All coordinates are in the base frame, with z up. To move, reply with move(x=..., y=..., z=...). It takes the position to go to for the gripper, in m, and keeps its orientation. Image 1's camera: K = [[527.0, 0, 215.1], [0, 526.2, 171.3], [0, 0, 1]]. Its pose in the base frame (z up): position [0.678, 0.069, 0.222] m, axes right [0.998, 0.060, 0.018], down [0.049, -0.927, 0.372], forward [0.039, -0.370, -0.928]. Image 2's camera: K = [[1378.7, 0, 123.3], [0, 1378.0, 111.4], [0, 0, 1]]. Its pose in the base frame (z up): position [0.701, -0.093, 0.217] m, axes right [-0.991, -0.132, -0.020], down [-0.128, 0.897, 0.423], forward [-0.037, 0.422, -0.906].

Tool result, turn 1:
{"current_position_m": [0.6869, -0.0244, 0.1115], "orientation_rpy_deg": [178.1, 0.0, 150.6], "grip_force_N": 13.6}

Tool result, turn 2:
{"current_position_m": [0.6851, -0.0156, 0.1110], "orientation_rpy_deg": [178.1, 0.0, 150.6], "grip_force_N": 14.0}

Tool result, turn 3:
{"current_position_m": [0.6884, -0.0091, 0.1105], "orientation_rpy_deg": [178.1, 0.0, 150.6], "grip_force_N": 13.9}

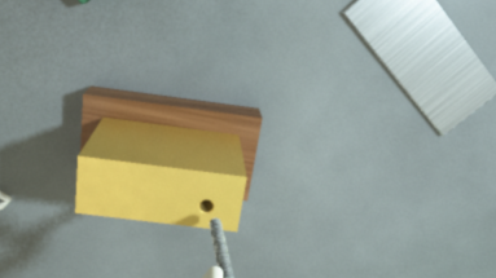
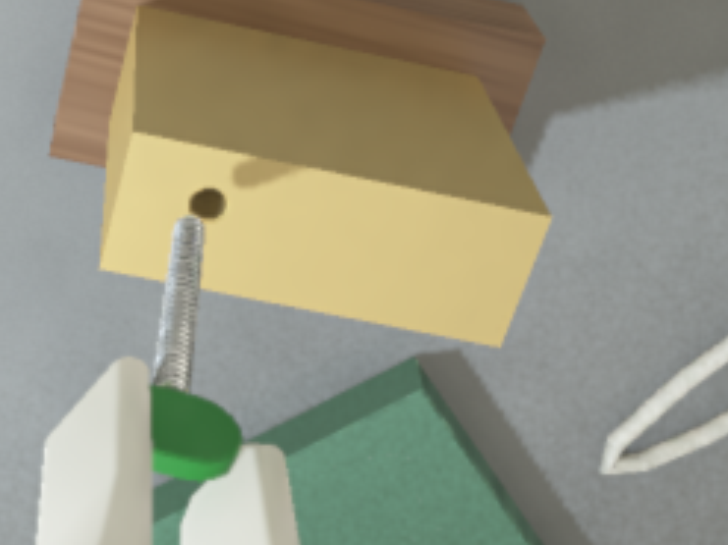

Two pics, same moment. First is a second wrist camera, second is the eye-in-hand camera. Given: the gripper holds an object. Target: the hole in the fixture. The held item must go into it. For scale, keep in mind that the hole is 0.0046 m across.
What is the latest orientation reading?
[178.1, 0.0, 150.6]
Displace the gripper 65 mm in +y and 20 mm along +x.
move(x=0.7084, y=0.0559, z=0.1105)
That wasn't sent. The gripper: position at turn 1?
[0.6869, -0.0244, 0.1115]
